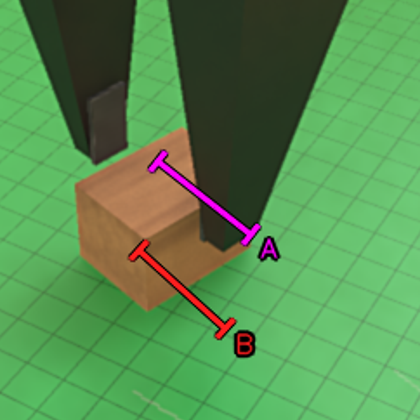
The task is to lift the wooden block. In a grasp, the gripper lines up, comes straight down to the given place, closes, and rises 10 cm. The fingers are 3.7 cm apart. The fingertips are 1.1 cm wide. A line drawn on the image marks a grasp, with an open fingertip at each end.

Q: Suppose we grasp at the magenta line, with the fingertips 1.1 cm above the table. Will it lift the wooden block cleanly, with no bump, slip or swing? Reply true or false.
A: true
